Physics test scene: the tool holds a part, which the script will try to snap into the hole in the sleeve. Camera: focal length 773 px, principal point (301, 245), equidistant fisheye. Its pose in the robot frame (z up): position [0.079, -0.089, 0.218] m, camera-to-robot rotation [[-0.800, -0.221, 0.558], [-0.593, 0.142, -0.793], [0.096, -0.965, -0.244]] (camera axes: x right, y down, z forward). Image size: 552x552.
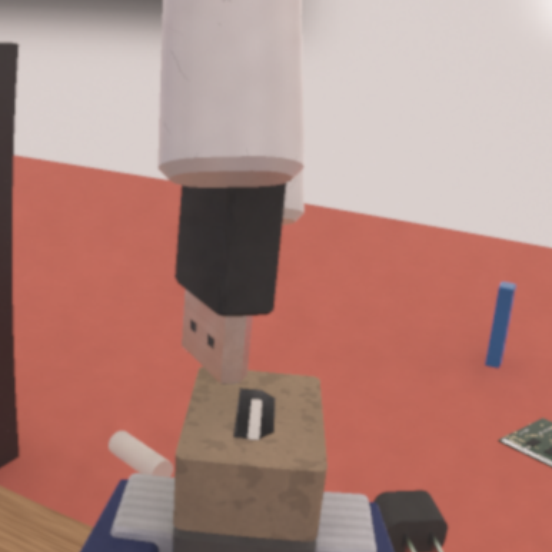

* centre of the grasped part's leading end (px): (215, 364)
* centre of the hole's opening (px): (255, 412)
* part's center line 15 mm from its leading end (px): (224, 250)
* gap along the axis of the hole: 5.5 mm
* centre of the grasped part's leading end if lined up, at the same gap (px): (259, 374)
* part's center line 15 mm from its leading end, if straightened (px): (224, 252)
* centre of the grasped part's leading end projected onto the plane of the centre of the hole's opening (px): (213, 402)
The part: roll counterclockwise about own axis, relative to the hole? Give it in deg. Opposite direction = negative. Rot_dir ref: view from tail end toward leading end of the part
+27
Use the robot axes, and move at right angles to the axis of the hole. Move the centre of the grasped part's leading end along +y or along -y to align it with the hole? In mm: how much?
2.0 mm -y
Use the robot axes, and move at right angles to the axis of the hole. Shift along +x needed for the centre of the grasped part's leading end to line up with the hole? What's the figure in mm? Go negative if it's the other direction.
-5.7
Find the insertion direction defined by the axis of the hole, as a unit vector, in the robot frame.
[0.01, 0.00, -1.00]
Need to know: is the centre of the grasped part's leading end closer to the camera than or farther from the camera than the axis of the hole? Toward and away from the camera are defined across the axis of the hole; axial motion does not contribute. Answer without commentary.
farther
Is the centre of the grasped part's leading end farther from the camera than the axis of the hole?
yes
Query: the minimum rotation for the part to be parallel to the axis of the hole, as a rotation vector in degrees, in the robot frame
[-2, -2, 0]
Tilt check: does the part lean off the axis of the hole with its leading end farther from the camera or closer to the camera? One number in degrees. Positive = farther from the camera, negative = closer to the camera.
-3
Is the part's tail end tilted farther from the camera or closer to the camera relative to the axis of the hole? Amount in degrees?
3° farther
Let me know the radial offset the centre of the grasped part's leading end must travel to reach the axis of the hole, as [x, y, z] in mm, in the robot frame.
[-5.7, -2.0, 0.0]
